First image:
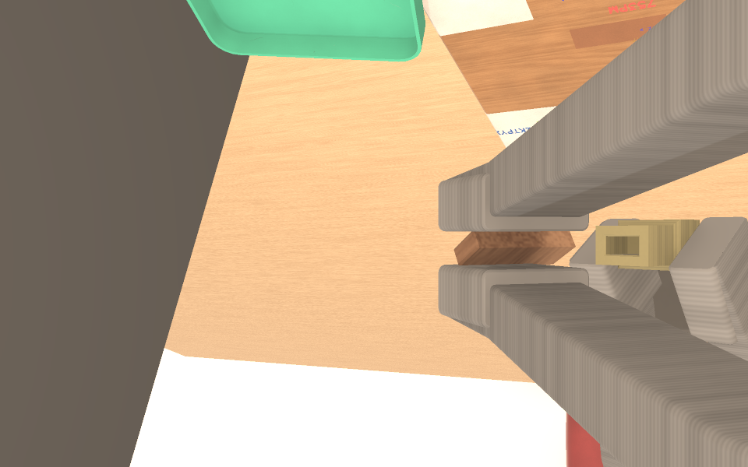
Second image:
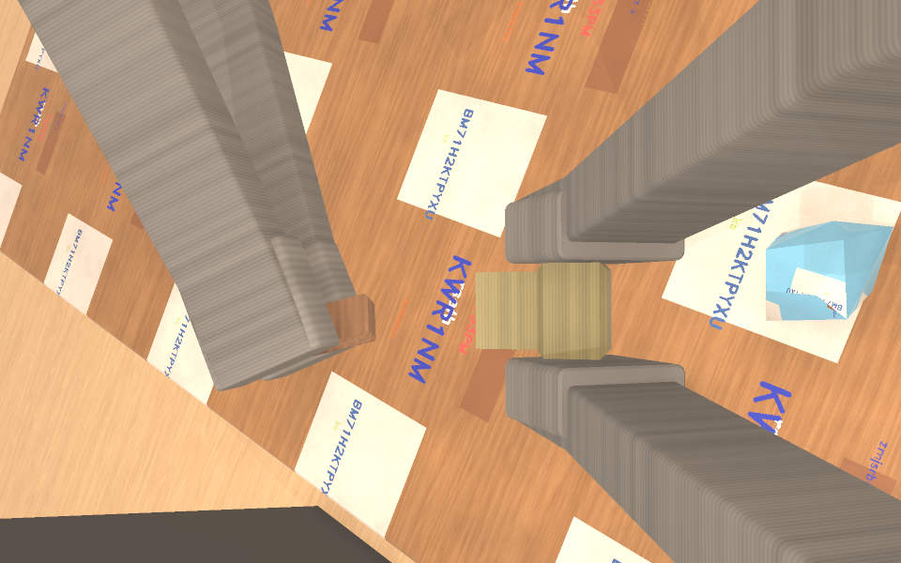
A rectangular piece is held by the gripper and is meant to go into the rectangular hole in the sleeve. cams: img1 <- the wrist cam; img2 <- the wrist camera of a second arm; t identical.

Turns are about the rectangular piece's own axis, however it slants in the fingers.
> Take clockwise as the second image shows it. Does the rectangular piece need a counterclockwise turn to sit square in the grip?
yes

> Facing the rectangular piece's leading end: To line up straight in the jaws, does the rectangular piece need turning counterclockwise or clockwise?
counterclockwise

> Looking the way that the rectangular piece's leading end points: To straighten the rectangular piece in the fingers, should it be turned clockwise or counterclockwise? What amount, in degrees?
clockwise, 29°

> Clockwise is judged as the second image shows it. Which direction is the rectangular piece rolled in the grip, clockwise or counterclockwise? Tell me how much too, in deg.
clockwise, 29°

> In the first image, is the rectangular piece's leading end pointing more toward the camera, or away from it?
away
